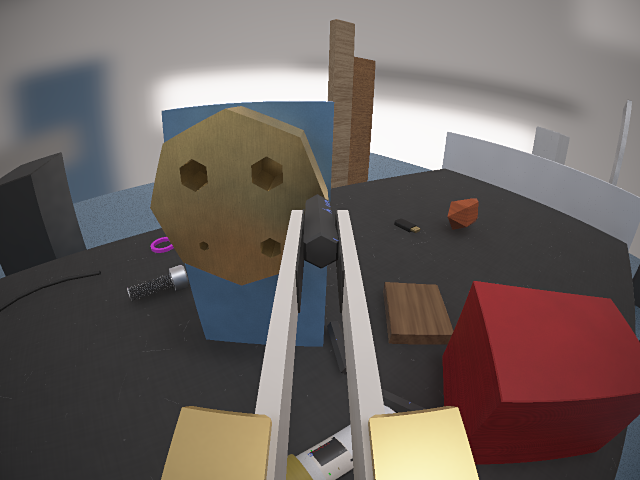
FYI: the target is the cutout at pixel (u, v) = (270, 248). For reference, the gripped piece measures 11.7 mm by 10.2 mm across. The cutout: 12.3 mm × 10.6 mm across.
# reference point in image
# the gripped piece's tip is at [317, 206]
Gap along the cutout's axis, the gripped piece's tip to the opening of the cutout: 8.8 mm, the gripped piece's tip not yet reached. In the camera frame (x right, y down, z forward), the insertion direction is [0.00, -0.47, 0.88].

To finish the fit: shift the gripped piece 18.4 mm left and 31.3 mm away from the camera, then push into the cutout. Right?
Not yet. Swing the gripped piece's tail end 7° away from the camera, pivoting on its leading end. Then make that move, and slide it straight in.
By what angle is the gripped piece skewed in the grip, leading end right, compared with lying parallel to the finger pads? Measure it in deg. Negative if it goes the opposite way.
-2
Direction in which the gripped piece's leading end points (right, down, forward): [-0.03, -0.36, 0.93]
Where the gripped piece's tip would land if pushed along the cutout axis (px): [317, 199]
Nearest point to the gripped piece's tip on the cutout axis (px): [268, 256]
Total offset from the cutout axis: 36.3 mm
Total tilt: 7°
